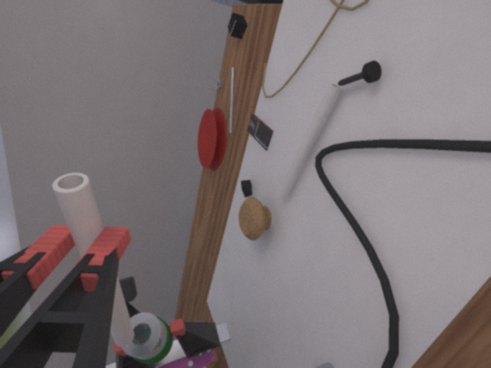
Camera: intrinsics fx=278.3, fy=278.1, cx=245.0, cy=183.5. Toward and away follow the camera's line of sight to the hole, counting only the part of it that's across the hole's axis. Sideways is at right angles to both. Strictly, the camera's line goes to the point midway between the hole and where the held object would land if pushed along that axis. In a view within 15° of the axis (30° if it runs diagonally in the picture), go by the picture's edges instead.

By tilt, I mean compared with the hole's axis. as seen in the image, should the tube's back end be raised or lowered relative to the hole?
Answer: it should be lowered.
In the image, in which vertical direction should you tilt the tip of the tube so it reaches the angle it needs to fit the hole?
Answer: Up
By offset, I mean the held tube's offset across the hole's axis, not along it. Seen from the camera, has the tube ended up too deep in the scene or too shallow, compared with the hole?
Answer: Too deep
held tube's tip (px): (124,336)
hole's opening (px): (140,333)
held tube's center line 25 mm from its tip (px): (117,315)
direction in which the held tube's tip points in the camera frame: [-0.11, 0.78, 0.61]
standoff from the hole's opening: 17.4 mm
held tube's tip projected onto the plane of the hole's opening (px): (133,340)
